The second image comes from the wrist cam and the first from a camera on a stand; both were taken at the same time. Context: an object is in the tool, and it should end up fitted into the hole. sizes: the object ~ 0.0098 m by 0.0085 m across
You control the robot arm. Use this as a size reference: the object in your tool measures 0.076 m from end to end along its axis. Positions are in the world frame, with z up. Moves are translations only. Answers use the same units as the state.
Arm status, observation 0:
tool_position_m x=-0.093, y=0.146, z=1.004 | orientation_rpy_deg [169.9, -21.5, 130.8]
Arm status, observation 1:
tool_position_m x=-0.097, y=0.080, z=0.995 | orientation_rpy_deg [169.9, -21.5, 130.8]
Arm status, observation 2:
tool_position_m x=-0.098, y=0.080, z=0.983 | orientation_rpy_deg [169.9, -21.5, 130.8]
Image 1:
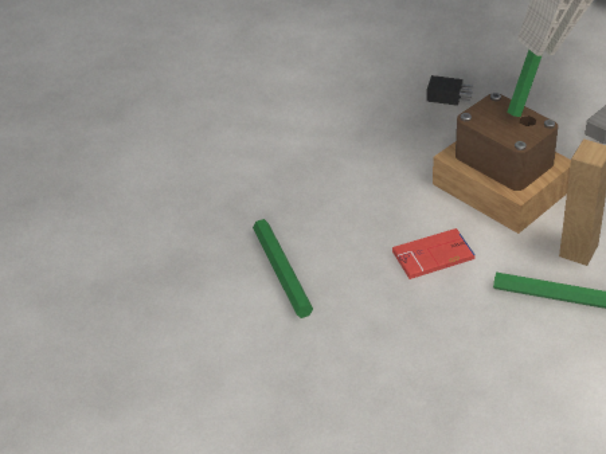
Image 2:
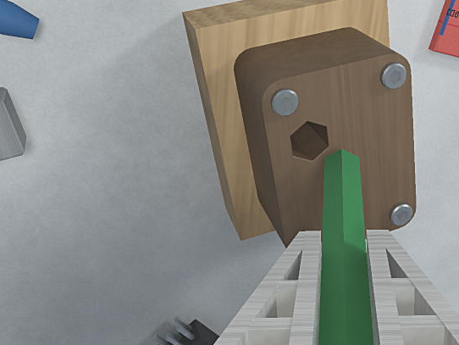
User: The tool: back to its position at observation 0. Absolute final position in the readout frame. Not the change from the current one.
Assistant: x=-0.093, y=0.146, z=1.004
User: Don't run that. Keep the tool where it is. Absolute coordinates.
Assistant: x=-0.098, y=0.080, z=0.983
